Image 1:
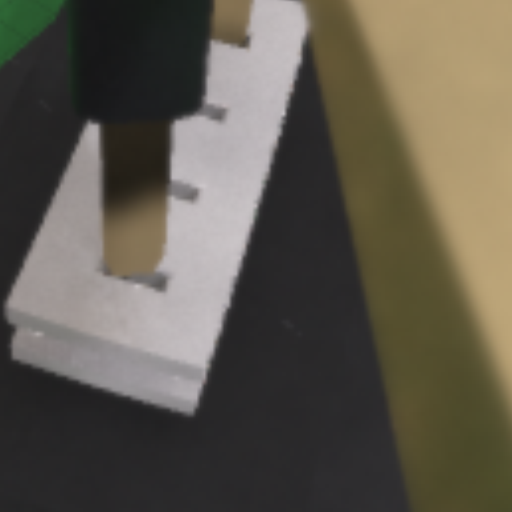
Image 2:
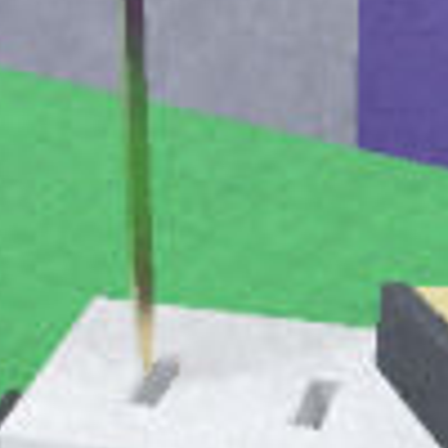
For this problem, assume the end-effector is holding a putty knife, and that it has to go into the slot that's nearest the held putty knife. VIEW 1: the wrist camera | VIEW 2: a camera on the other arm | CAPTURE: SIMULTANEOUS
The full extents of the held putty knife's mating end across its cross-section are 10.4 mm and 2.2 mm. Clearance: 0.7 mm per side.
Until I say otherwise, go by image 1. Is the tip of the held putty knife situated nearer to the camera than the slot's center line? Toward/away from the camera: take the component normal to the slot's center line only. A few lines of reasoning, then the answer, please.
Image 1: bottom at x=133, y=272, slot at x=135, y=272
Image 2: bottom at x=143, y=358, slot at x=155, y=378
Let g be the gap along the axis, d the offset away from image 1's camera, and s the offset to the right in image 1
s ≈ -0.3 mm
In image 1 it looks 0.0 mm out along the axis: 0.45 g + 0.89 d = 0.0
In image 2 it looks 2.5 mm out along the axis: 0.87 g - 0.04 d - 0.49 s = 2.5
Solving: g = 2.6 mm, d = -1.3 mm
Answer: yes
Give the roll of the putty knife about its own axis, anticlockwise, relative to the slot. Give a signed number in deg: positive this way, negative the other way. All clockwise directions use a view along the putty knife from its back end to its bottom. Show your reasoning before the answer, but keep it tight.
Across its bottom, its midline runs from x=113, y=273 to x=153, y=270
Matched to the slot, that would run from x=114, y=266 to x=152, y=277
So it's rolled about 23° anticlockwise
Answer: +23
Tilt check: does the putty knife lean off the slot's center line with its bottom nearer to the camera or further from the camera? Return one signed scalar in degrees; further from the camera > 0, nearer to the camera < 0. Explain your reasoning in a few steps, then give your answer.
If it were straight, the putty knife would be seen about 27° from end-on
It's seen about 27° from end-on
Its back end leans 27 - 27 = 0°
Answer: 0
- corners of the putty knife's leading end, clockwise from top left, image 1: x=112, y=270, x=152, y=268, x=153, y=273, x=113, y=276
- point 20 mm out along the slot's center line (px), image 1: x=139, y=219
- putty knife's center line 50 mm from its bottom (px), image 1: x=136, y=112
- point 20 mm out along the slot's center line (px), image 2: x=148, y=232
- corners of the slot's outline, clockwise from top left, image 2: x=156, y=354, x=183, y=357, x=155, y=404, x=127, y=400
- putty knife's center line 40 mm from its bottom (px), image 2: x=132, y=49
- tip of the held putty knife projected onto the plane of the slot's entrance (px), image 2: x=144, y=377
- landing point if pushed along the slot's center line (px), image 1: x=132, y=278
